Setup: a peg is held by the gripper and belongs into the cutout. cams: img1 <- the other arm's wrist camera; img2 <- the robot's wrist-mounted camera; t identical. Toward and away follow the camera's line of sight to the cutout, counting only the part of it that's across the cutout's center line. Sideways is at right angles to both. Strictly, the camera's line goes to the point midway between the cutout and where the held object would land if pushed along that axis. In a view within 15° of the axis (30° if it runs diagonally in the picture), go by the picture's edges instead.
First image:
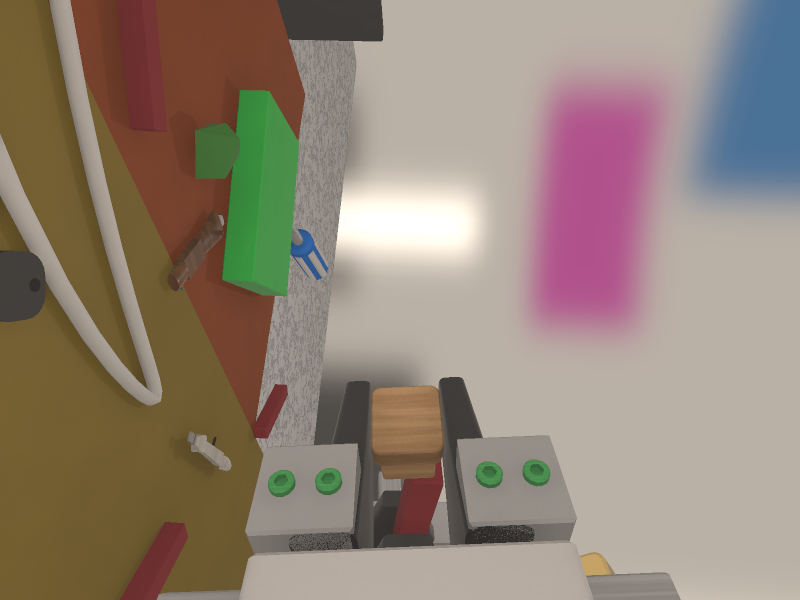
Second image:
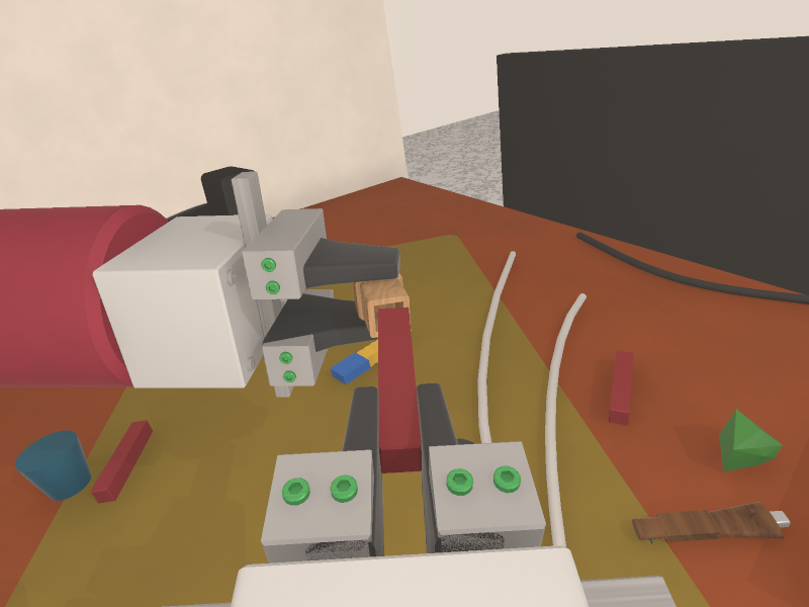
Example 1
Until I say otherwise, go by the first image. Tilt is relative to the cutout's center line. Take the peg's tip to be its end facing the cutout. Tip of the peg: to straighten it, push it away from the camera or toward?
Toward
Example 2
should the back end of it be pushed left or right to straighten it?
right
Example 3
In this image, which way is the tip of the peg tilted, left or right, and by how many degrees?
Right, 7.6 degrees
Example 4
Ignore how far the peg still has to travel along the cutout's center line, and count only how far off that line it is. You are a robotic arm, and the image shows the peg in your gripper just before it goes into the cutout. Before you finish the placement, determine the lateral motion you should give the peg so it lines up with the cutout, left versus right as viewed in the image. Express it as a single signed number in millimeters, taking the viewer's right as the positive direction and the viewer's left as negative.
-5.5 mm
